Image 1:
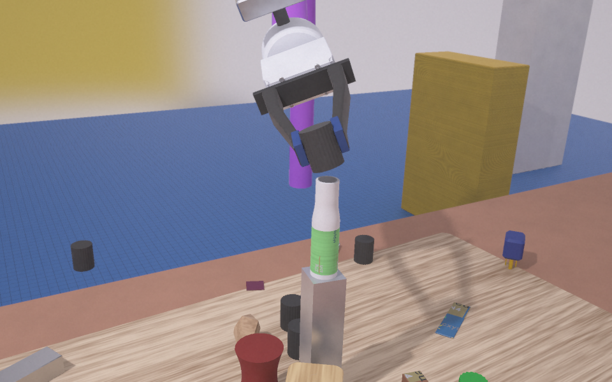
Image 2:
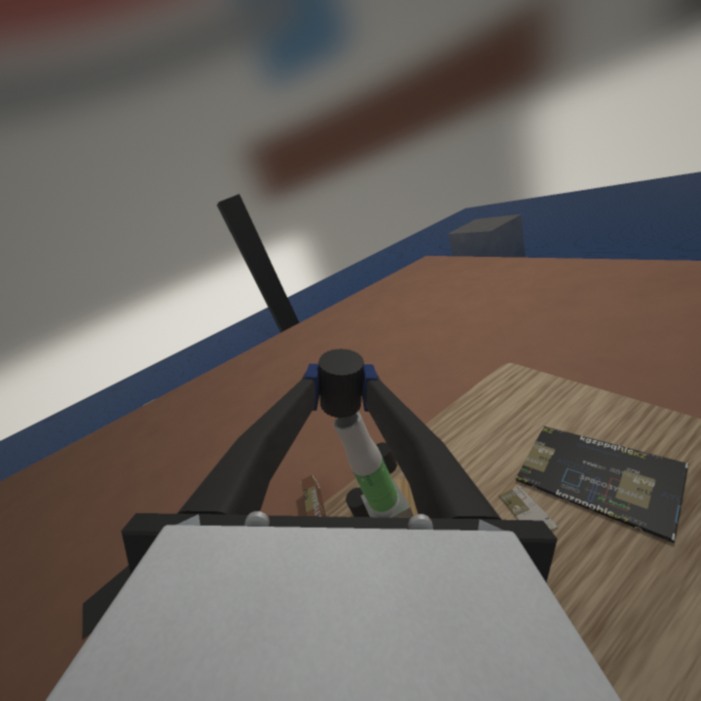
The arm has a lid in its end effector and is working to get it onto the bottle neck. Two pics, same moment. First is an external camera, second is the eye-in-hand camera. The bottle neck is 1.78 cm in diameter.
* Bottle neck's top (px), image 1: (327, 179)
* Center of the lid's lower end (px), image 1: (328, 166)
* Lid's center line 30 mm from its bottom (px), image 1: (315, 128)
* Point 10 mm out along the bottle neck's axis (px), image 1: (328, 166)
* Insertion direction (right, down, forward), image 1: [-0.03, 0.94, 0.35]
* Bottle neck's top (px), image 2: (346, 419)
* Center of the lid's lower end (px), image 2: (340, 403)
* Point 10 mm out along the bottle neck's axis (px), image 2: (341, 407)
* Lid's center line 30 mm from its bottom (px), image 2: (341, 363)
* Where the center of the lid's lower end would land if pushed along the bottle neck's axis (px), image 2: (346, 416)
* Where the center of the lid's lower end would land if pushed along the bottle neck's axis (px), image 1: (327, 180)
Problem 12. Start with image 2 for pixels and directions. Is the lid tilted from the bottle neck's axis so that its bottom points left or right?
Left
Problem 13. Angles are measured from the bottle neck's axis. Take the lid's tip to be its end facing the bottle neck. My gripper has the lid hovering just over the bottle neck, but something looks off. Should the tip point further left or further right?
Further right.
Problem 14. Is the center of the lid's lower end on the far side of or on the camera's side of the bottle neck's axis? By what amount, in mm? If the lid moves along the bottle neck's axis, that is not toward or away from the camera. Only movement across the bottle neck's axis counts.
Far side, 2.6 mm
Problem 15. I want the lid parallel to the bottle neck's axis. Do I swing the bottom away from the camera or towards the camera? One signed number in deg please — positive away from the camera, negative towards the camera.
-12.0
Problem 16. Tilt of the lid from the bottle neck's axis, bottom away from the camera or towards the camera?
Away
